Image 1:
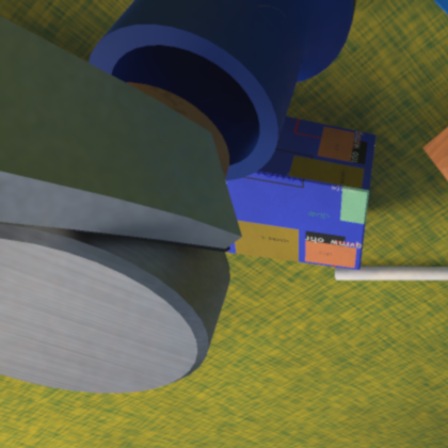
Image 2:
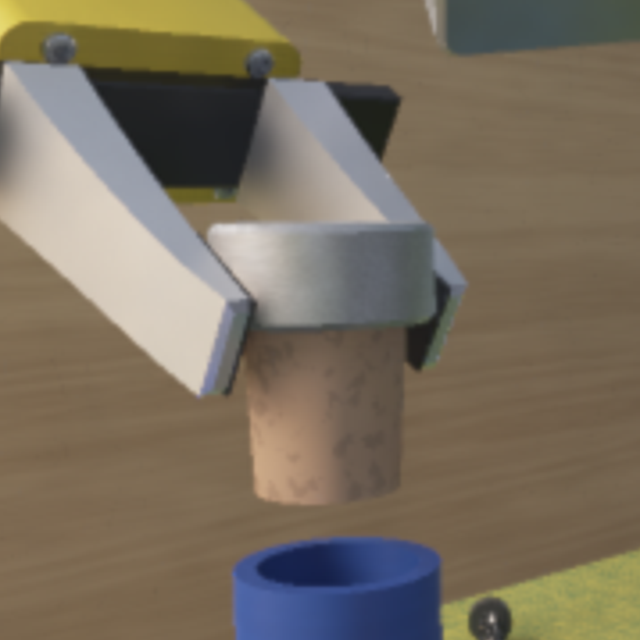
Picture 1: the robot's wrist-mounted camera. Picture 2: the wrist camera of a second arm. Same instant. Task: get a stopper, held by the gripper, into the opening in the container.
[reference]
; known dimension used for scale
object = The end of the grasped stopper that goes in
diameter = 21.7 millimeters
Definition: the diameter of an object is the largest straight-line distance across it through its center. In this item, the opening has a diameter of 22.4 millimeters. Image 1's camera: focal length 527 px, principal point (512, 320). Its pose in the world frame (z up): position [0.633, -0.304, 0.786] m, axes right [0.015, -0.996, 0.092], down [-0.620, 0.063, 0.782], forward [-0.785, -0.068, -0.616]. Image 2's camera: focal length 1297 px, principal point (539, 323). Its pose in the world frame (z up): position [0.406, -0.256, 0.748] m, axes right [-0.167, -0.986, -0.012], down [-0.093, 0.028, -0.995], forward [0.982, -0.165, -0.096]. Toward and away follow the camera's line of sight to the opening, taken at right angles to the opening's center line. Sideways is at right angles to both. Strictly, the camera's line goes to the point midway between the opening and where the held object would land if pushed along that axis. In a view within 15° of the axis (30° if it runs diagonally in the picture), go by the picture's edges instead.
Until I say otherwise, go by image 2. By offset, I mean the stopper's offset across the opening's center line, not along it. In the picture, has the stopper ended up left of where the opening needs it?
Yes
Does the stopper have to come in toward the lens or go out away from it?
in
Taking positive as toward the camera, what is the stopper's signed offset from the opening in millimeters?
-0.9 mm
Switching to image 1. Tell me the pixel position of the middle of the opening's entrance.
(188, 112)
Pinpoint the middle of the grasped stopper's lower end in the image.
(160, 143)
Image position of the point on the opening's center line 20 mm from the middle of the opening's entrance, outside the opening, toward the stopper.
(149, 185)
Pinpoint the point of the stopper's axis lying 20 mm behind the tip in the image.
(112, 229)
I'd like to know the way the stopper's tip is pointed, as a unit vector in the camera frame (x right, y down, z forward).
[-0.09, -0.78, 0.62]
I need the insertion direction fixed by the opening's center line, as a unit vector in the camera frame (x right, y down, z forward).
[-0.09, -0.78, 0.62]
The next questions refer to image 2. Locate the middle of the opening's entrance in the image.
(338, 563)
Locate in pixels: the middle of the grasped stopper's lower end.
(329, 487)
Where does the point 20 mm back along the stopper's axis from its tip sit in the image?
(325, 344)
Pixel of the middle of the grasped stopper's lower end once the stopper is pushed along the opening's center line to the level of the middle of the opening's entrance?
(331, 561)
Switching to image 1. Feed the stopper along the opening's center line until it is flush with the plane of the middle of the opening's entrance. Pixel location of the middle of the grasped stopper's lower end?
(180, 107)
